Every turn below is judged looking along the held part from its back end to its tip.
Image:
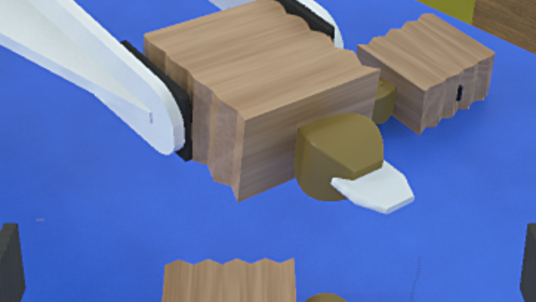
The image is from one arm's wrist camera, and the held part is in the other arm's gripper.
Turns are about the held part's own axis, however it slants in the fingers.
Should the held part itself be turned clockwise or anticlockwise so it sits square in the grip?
clockwise
